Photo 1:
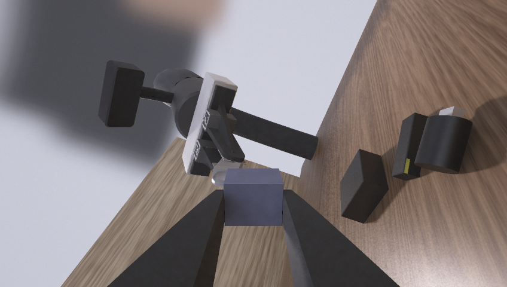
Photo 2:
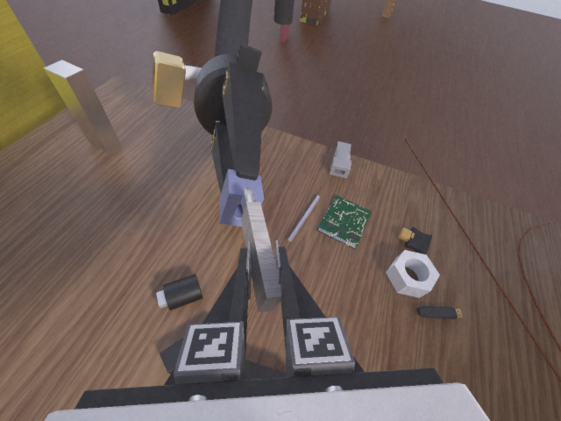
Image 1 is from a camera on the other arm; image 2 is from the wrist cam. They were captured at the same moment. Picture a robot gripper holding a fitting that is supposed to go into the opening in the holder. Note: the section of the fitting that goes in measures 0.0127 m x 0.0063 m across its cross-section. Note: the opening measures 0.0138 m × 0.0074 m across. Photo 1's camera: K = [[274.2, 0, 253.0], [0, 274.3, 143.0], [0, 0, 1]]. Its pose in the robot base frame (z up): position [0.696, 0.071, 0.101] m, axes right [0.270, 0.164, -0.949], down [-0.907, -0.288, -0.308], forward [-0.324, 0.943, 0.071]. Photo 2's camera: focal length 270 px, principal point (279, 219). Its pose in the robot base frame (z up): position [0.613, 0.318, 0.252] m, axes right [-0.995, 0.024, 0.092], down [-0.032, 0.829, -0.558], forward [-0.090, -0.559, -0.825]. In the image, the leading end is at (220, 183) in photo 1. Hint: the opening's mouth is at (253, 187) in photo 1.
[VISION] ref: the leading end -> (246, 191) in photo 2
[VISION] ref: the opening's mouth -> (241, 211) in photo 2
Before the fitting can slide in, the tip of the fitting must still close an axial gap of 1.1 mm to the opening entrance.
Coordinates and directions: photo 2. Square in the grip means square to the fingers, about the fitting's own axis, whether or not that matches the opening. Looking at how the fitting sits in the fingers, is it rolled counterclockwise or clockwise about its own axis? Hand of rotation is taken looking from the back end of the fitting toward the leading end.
Clockwise
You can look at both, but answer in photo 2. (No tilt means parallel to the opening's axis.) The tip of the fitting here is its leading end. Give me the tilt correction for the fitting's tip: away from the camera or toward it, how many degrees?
Away from the camera, 3.7°
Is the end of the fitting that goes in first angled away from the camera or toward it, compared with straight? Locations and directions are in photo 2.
toward
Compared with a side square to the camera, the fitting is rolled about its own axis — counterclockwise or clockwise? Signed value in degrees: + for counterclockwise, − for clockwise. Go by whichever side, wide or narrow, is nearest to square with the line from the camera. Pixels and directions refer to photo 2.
-19.7
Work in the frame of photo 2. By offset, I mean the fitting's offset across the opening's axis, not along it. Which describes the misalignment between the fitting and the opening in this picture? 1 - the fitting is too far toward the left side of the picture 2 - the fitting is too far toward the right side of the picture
2
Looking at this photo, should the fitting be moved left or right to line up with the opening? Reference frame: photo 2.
It should be moved left.
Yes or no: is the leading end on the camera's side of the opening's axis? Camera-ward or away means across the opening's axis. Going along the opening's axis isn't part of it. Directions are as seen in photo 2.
Yes
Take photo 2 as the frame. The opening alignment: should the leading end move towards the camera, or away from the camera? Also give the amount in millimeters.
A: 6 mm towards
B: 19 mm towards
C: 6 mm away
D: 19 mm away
D
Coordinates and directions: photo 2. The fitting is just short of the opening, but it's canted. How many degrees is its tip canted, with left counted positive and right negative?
+4.7°
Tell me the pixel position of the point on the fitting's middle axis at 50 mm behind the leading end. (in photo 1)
(230, 165)
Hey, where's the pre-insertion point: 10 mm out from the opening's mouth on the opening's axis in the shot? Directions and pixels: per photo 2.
(241, 223)
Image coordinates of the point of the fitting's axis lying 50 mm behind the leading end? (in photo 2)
(261, 263)
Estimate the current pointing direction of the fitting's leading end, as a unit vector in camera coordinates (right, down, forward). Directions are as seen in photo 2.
[-0.23, -0.77, 0.59]
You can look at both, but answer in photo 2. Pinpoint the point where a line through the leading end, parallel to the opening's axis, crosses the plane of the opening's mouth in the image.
(246, 190)
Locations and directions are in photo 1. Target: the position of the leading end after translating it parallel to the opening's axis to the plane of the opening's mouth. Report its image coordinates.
(220, 183)
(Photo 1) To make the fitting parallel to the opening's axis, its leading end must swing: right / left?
Right
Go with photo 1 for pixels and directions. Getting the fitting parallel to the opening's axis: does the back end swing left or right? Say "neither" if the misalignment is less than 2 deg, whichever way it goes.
Left
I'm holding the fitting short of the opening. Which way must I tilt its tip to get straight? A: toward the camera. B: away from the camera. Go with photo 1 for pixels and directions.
B
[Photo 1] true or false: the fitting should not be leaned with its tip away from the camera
false
